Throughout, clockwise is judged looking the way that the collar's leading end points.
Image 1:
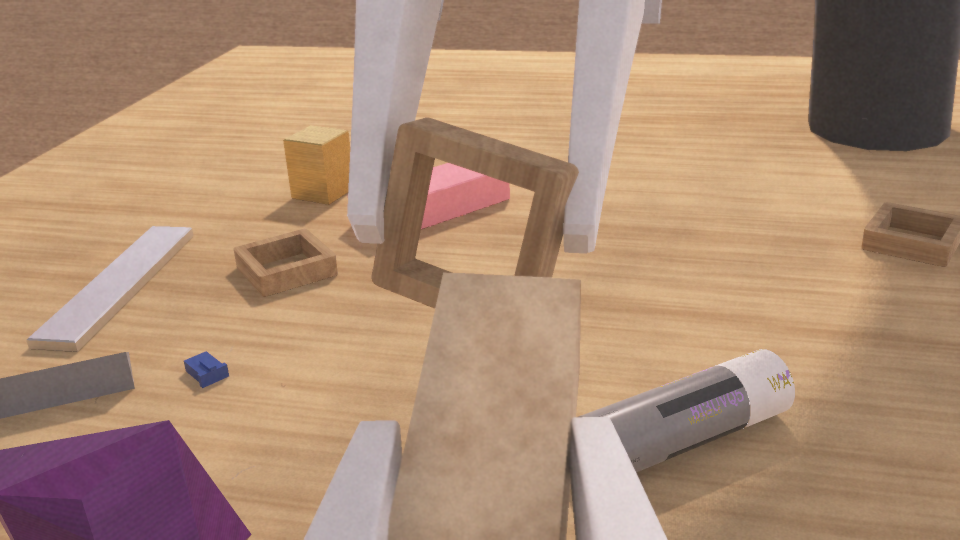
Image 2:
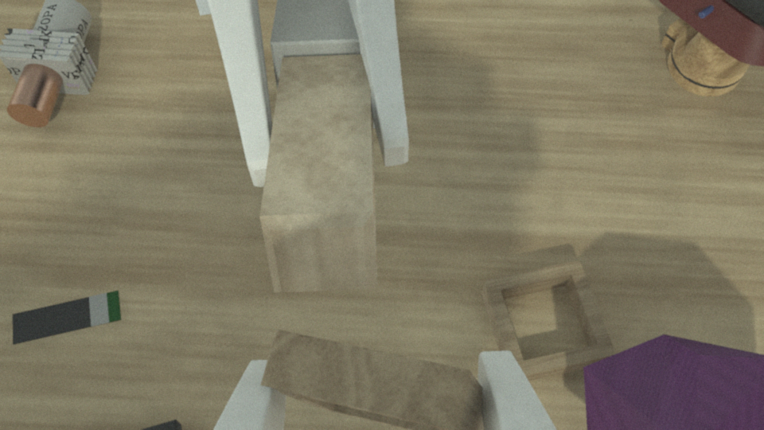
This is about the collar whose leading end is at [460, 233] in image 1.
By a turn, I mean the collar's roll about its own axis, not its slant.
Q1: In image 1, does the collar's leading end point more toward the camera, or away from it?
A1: Toward
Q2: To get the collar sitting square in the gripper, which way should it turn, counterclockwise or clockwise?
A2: Clockwise
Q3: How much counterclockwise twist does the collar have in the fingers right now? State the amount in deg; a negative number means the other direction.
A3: 13
